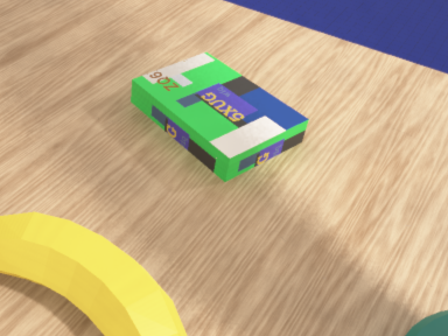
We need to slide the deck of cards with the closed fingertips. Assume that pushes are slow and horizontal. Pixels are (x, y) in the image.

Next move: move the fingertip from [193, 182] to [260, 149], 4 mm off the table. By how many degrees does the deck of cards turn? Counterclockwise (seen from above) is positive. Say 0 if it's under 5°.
37
